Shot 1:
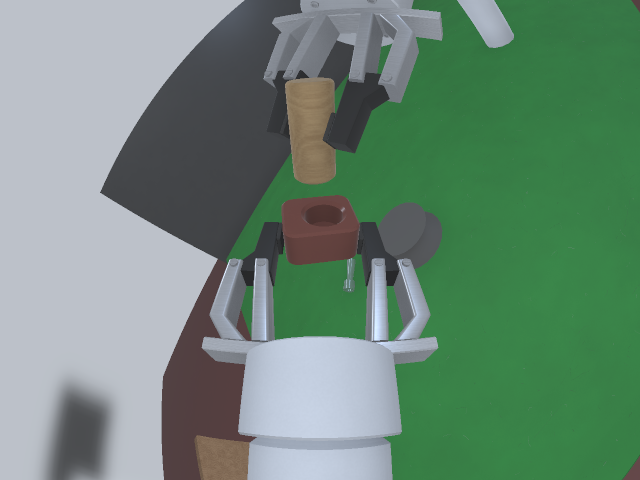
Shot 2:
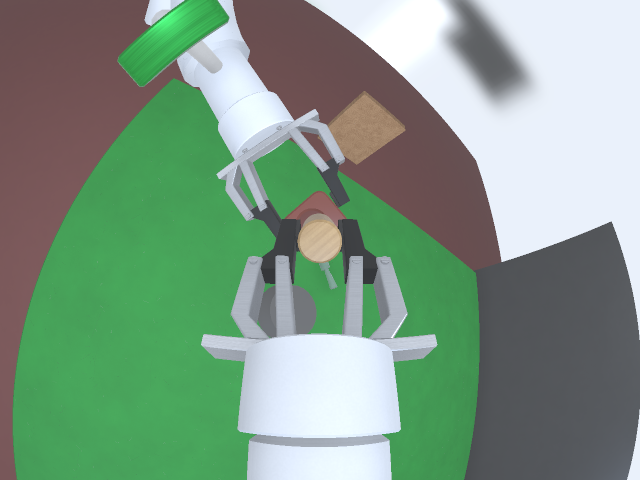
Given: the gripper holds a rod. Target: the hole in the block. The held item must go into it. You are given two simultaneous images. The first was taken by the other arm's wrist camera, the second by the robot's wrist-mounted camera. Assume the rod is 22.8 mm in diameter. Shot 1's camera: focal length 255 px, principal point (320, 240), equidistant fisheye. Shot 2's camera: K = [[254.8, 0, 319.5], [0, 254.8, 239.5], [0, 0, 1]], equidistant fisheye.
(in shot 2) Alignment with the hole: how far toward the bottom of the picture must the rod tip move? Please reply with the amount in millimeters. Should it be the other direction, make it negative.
+0.2

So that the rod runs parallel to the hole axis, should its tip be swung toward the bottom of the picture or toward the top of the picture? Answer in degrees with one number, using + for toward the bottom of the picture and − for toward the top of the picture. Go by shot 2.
-2

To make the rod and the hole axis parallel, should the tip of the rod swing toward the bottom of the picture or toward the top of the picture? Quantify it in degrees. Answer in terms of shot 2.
Up, 2°
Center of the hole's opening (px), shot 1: (323, 212)
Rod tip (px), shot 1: (315, 175)
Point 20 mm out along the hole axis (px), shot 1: (323, 182)
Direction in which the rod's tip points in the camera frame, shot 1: [0.04, 0.74, 0.67]
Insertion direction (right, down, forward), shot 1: [0.01, 0.76, 0.65]
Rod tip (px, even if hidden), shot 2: (318, 229)
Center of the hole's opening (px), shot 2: (312, 225)
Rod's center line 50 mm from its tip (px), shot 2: (319, 241)
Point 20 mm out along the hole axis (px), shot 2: (311, 229)
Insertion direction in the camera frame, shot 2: [0.00, -0.20, 0.98]
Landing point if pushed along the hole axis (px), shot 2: (318, 225)
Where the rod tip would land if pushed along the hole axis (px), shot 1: (315, 209)
